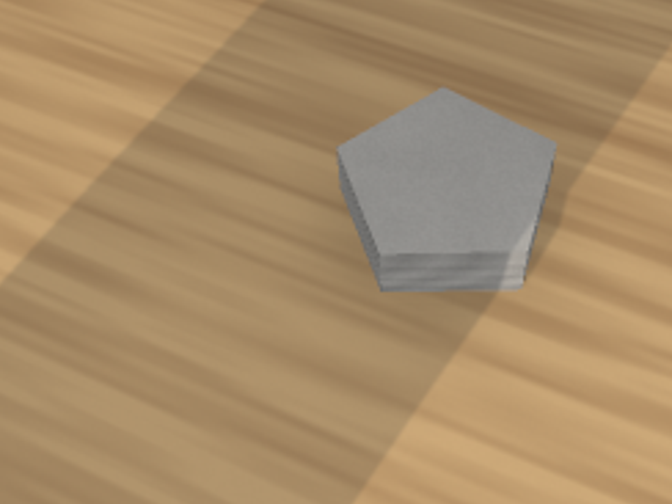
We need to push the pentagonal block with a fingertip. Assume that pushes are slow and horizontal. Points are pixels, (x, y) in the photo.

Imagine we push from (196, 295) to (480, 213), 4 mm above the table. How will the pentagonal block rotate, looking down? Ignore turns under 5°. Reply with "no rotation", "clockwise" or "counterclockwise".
counterclockwise
